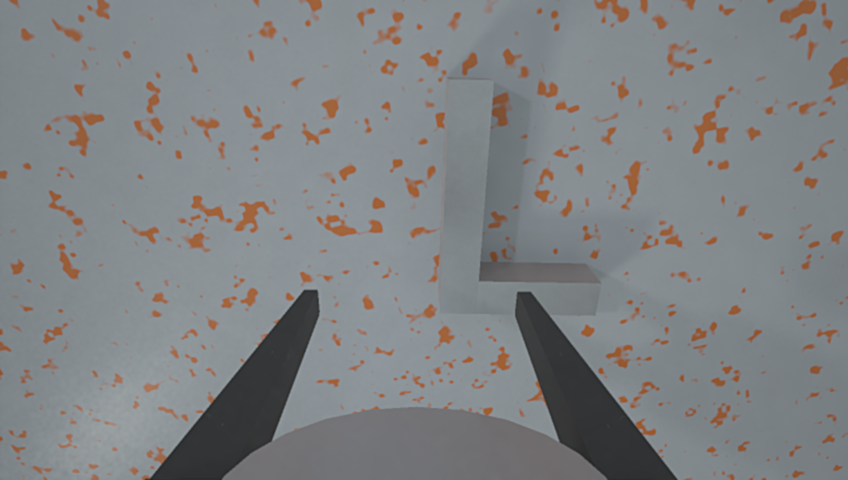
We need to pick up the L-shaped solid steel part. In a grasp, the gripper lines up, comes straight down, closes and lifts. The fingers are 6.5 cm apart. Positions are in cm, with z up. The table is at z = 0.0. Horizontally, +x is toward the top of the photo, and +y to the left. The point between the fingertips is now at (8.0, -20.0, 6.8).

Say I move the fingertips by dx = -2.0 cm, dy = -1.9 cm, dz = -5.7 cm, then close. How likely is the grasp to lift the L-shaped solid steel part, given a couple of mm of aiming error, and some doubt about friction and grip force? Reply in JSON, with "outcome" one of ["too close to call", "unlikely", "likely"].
{"outcome": "unlikely"}

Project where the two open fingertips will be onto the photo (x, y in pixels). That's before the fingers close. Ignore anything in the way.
(389, 276) and (529, 277)

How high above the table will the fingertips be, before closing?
1.1 cm

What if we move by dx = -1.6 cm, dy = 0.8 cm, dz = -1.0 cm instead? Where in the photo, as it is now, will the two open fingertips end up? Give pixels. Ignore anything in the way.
(307, 325) and (485, 326)

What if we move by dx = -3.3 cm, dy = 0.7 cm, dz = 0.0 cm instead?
(307, 382) and (488, 383)
